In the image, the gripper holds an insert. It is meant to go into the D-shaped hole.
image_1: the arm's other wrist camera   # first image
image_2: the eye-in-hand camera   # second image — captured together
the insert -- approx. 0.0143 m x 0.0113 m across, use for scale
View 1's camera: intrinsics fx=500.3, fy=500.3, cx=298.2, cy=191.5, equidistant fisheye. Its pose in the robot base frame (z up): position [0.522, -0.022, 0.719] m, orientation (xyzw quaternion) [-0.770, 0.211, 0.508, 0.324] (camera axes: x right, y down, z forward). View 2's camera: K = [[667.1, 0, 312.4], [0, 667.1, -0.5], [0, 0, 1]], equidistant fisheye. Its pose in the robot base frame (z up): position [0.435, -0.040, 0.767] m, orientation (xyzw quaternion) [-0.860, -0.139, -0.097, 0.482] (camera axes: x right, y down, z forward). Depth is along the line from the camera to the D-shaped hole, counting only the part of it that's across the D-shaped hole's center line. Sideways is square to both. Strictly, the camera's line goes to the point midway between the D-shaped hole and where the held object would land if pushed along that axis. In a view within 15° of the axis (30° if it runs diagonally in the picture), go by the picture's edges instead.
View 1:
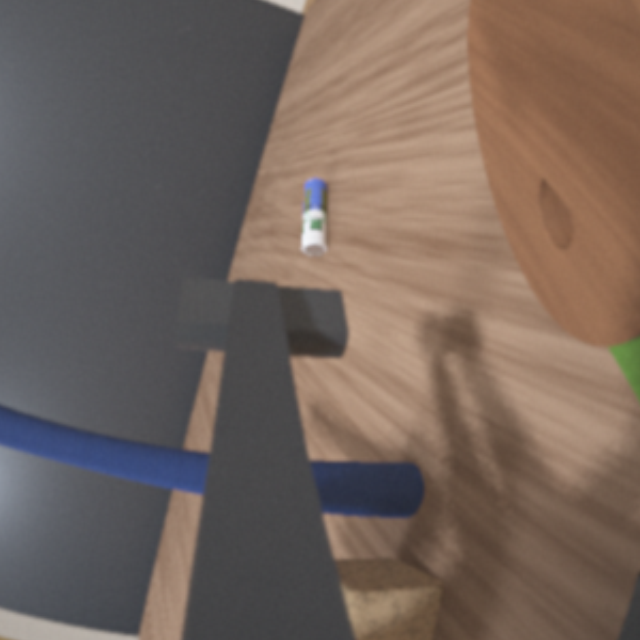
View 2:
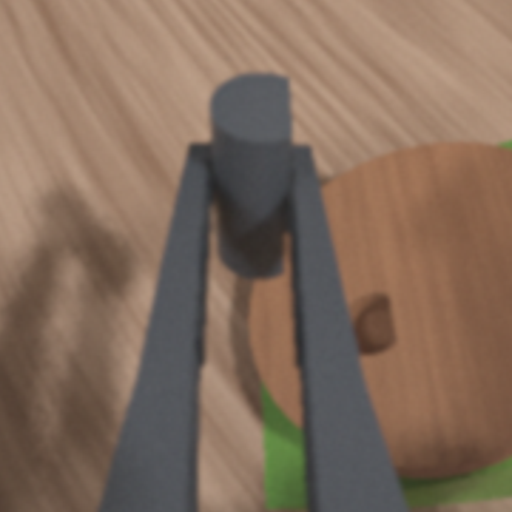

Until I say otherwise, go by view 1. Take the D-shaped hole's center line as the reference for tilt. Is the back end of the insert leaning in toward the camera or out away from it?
toward
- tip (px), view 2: [258, 245]
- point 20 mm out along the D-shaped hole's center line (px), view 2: [348, 282]
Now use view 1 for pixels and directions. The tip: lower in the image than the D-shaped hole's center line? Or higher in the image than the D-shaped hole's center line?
lower
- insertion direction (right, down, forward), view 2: [0.30, 0.78, 0.55]
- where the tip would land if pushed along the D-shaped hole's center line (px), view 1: [566, 264]
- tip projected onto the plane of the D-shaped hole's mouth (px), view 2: [338, 360]
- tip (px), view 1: [341, 324]
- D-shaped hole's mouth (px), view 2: [370, 323]
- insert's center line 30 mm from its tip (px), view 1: [191, 313]
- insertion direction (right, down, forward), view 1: [0.97, -0.22, -0.05]
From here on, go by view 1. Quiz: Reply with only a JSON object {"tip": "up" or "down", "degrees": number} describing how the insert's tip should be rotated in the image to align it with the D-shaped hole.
{"tip": "up", "degrees": 16}
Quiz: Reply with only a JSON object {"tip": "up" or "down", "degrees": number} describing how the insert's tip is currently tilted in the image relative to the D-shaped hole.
{"tip": "down", "degrees": 16}
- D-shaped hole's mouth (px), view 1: [554, 213]
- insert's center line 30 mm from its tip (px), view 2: [261, 117]
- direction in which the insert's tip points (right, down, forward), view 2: [-0.07, 0.84, 0.54]
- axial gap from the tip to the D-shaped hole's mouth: 50 mm
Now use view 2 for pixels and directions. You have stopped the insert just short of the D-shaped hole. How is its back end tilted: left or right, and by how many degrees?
Right, 20°
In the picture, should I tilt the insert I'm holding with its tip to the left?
No
